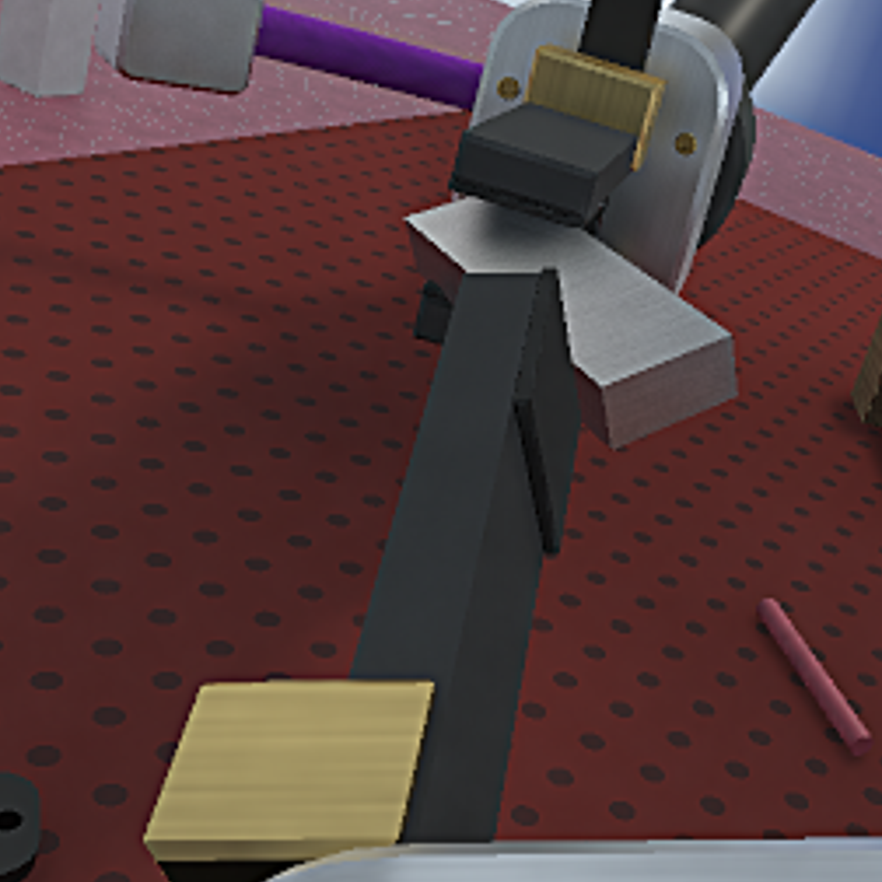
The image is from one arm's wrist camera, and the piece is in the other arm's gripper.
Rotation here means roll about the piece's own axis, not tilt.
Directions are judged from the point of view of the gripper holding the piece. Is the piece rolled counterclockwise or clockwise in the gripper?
clockwise
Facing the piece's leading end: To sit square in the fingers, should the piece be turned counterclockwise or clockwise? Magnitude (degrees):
clockwise, 26°
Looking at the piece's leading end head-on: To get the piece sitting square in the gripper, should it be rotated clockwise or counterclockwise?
clockwise
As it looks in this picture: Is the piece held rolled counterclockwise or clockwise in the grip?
counterclockwise
